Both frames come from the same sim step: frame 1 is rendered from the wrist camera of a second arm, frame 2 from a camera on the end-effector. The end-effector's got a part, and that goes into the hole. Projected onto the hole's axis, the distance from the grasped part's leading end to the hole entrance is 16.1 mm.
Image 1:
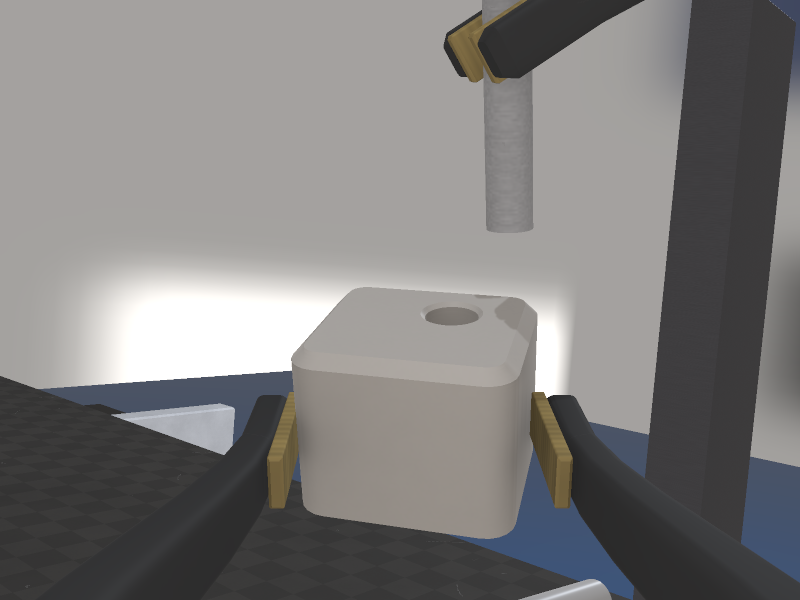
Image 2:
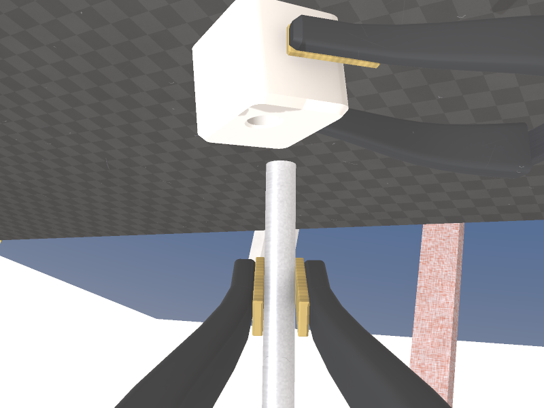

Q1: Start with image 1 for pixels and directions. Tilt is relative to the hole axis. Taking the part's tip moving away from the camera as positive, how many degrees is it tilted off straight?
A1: -6°
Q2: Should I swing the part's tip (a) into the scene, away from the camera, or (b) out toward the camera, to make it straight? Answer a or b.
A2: a
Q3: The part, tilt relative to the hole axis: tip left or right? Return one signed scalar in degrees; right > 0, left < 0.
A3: 2
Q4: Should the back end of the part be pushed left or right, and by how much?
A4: Right, 2°
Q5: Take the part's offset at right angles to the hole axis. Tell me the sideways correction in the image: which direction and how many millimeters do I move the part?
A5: Left, 10.3 mm
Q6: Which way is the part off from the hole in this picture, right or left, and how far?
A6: Right, 10.3 mm
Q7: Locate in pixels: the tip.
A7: (509, 228)
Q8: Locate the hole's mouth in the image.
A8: (451, 313)
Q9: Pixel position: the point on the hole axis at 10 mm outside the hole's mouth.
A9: (451, 261)
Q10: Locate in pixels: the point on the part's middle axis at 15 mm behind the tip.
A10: (508, 142)
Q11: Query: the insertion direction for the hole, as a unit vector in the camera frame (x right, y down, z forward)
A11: [0.03, 0.93, 0.37]
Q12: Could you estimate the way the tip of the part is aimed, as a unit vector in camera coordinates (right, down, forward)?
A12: [0.05, 0.96, 0.27]
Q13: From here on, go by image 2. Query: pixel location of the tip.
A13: (281, 164)
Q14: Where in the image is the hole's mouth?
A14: (263, 122)
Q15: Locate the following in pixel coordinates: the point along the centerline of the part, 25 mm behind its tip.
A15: (280, 255)
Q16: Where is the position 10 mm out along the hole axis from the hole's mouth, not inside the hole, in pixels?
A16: (266, 154)
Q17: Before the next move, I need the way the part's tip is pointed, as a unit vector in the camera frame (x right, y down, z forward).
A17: [0.01, -0.98, 0.21]
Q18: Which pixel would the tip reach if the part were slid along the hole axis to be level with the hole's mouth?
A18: (275, 109)
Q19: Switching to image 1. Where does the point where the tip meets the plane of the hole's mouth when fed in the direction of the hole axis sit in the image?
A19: (508, 313)
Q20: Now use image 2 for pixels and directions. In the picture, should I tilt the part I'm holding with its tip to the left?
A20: Yes
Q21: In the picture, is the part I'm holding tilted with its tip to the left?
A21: No
